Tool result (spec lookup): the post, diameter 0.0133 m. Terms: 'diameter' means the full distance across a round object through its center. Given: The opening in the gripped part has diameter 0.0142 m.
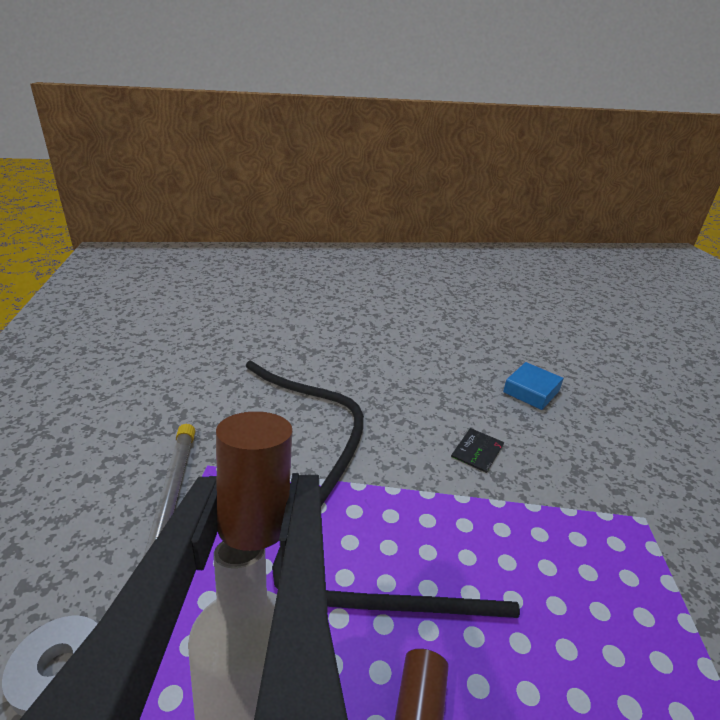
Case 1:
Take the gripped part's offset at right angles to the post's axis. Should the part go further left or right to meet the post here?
left
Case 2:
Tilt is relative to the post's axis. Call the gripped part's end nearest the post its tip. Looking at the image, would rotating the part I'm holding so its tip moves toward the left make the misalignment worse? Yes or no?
Yes
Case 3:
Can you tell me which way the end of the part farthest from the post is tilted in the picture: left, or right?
Right
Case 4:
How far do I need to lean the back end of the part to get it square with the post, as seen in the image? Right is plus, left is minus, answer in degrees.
-2.5°
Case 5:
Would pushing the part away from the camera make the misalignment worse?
No
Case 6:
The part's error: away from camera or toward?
Toward the camera.
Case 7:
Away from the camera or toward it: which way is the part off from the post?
toward
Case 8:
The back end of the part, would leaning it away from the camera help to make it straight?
Yes
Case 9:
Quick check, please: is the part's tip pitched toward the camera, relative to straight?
No
